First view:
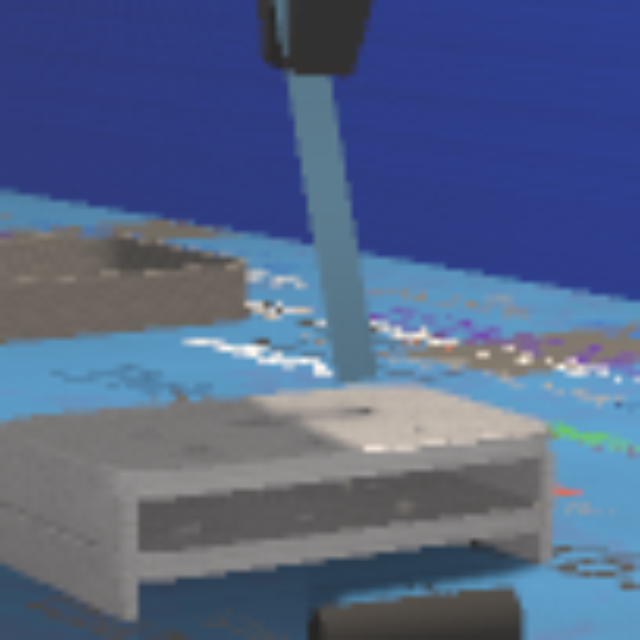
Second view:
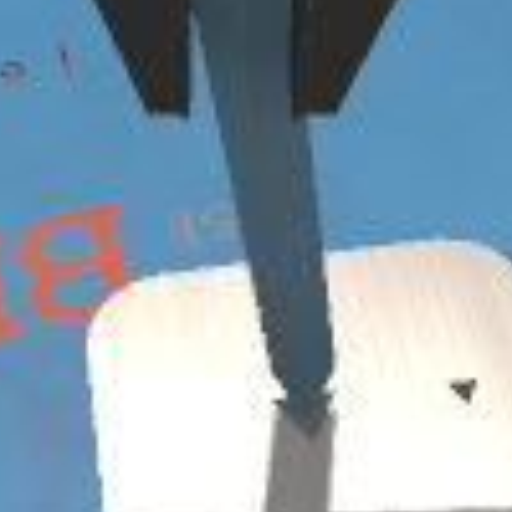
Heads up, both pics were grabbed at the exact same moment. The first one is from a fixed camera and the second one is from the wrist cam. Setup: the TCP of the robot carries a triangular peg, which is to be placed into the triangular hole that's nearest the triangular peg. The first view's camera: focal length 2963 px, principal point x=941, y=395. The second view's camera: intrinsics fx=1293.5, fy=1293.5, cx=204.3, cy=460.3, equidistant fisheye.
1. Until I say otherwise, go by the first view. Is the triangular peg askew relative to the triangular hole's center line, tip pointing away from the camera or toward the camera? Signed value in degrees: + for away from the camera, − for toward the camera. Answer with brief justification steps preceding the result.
If it were straight, the triangular peg would be seen about 81° from end-on
It's seen about 83° from end-on
Its top leans 83 - 81 = 2° away from the camera, so its tip points toward the camera
Final answer: -2
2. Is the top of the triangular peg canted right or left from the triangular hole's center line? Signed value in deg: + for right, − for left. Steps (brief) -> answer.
Tip at x=359, y=379
50 mm back along its center line: x=320, y=141
If it were straight, that would be at x=360, y=139
The difference has a component of 39.2 px left
At about 4.97 px/mm, that's 39.2 / 4.97 = 7.9 mm
Its top leans asin(7.9 / 50) = 9° that way, so its tip points right
Final answer: -9
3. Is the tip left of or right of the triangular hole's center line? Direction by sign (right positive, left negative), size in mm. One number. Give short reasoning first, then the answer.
Tip at x=359, y=379, triangular hole at x=363, y=412
Gap along the axis ≈ 6.8 mm
Pushed straight in, it lands at x=359, y=412
Its miss has a component of 4.1 px left
Scale that way ≈ 4.89 px/mm
Offset = 4.1 / 4.89 = 0.8 mm
Final answer: -0.8
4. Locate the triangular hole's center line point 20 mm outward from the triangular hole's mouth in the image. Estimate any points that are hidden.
x=363, y=317
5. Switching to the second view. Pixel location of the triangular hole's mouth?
x=306, y=410
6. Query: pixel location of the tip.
x=304, y=387
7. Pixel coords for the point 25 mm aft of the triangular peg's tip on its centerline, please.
x=288, y=292
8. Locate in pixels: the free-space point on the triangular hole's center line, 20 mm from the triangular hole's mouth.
x=309, y=323
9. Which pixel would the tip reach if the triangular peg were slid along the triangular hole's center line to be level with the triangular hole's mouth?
x=303, y=415
